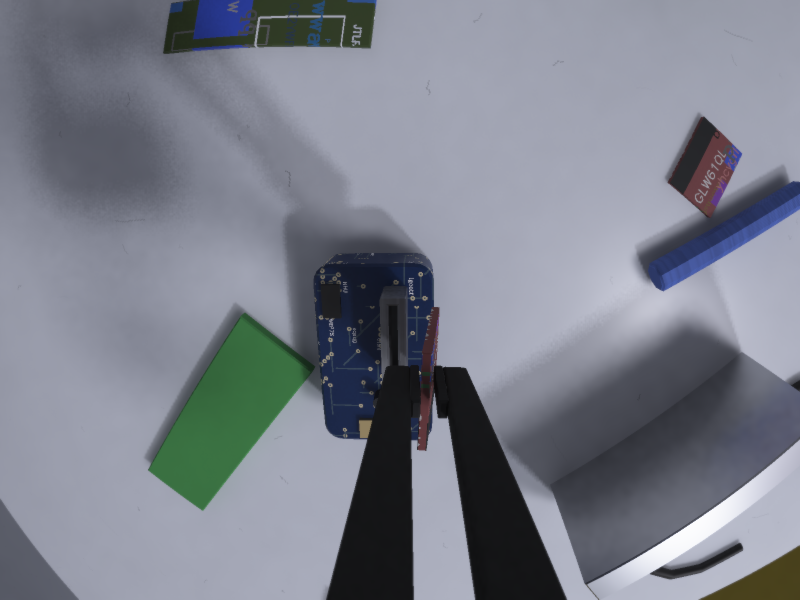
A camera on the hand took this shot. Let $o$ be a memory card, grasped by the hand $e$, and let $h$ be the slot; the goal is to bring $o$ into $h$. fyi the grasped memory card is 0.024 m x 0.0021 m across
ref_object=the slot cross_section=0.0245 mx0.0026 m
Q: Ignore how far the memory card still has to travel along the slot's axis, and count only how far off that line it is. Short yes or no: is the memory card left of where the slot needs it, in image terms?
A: No
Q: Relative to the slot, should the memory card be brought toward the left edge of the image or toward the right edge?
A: It should be brought toward the left edge.
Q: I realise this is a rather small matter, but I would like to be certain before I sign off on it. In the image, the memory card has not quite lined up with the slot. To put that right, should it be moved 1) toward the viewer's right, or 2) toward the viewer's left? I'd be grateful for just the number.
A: 2
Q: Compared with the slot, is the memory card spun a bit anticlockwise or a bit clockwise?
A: clockwise
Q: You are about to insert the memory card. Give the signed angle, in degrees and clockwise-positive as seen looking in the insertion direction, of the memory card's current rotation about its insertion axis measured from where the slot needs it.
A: +2°
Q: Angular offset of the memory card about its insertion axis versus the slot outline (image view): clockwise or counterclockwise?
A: clockwise
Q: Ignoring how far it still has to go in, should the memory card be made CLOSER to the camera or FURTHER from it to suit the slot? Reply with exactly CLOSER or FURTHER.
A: FURTHER
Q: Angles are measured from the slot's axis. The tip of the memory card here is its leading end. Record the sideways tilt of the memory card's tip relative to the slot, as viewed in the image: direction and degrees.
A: Right, 5°
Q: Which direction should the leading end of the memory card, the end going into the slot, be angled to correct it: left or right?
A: left
